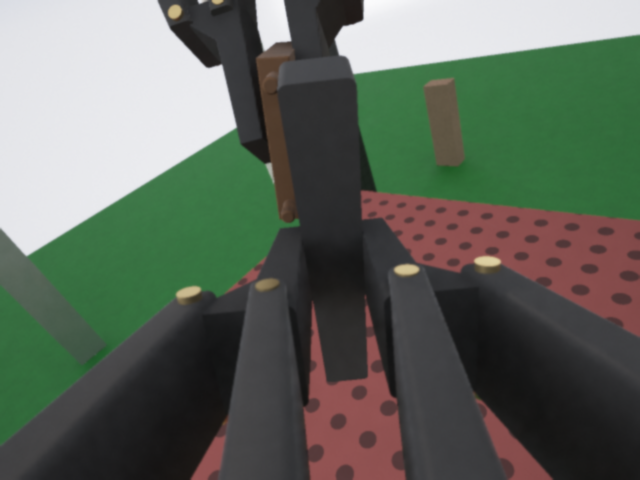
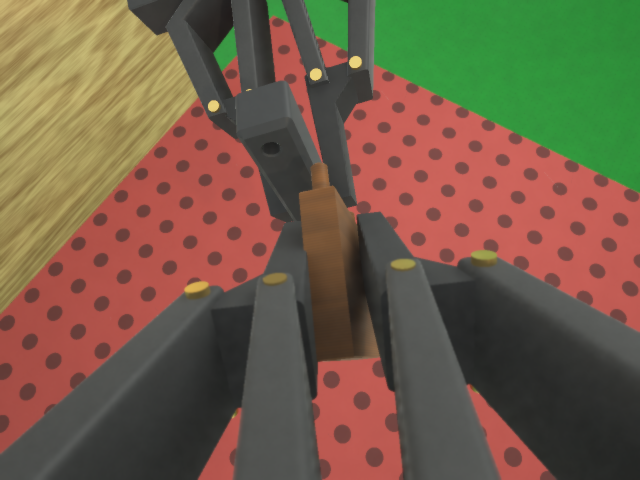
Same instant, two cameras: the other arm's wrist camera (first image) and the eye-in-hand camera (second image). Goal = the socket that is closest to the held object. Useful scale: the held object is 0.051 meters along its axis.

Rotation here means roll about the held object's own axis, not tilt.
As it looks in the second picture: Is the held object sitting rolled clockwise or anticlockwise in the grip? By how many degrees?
anticlockwise, 11.4°

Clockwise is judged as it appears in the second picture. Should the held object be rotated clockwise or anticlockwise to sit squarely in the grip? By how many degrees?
clockwise, 11.4°

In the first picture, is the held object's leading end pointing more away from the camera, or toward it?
toward

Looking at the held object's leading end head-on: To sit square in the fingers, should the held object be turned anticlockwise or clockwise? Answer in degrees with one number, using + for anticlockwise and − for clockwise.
11.4

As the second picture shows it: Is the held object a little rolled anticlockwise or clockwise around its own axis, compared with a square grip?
anticlockwise
